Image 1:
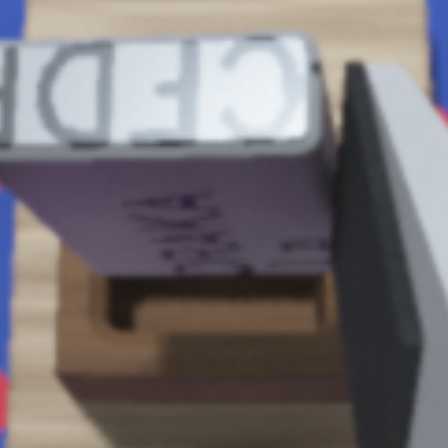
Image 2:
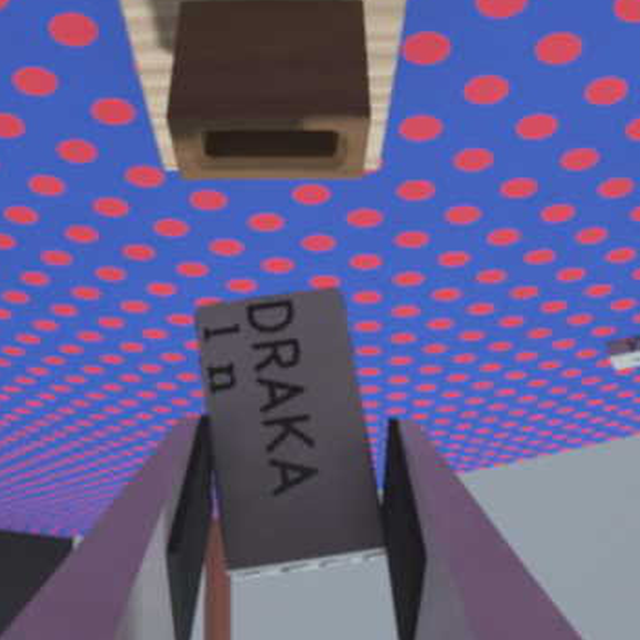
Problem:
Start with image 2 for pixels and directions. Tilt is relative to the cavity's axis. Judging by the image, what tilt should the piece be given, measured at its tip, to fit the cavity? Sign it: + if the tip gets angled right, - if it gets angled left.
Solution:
8°
